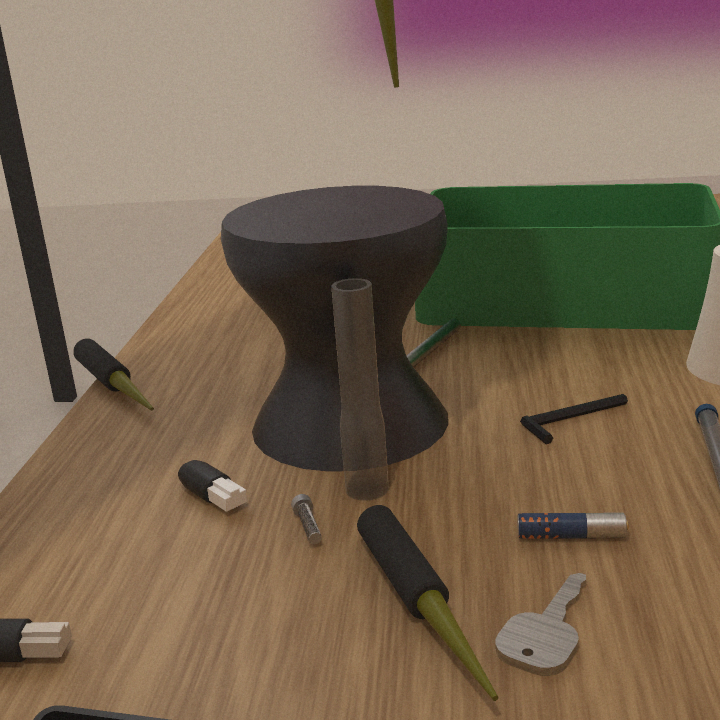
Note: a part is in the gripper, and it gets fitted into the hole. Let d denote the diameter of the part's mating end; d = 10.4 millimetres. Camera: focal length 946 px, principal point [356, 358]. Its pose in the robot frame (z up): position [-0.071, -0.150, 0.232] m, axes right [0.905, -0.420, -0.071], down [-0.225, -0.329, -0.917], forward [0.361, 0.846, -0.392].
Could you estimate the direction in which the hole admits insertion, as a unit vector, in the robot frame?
[0.00, 0.00, -1.00]
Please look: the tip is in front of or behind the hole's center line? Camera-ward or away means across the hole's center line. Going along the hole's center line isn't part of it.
in front
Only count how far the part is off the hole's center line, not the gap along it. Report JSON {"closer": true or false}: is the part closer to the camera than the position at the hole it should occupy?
{"closer": true}
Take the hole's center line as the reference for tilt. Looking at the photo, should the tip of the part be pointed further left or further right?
It should be pointed further left.
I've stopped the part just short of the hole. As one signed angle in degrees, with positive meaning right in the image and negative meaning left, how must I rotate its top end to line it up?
5°
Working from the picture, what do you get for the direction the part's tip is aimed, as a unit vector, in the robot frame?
[0.09, -0.03, -1.00]
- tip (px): [396, 87]
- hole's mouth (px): [351, 284]
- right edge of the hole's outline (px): [367, 283]
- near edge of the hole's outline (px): [351, 289]
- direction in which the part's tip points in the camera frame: [0.16, 0.90, 0.40]
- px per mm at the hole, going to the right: 2.3
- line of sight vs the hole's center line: 71°
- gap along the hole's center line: 0.081 m
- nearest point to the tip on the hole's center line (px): [336, 90]
